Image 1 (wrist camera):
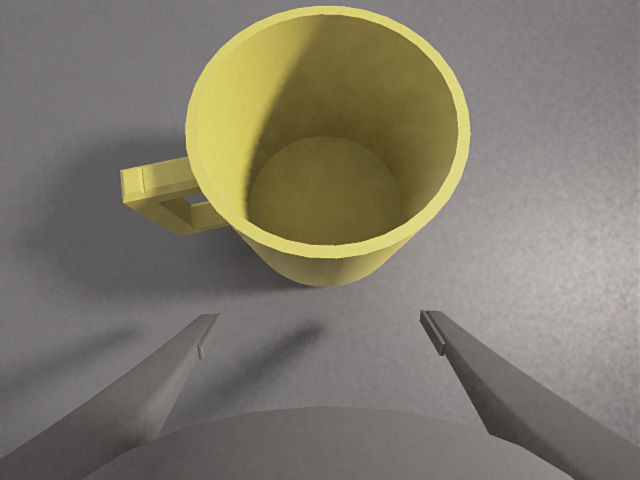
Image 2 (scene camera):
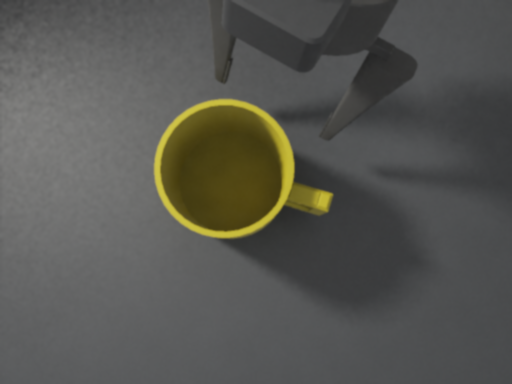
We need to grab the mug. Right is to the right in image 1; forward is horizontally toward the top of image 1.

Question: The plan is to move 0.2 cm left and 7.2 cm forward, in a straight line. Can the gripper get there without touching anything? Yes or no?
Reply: No

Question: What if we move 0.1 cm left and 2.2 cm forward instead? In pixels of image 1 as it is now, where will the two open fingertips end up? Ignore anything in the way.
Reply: (224, 262) and (414, 259)

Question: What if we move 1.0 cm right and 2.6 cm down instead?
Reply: (260, 318) and (425, 316)
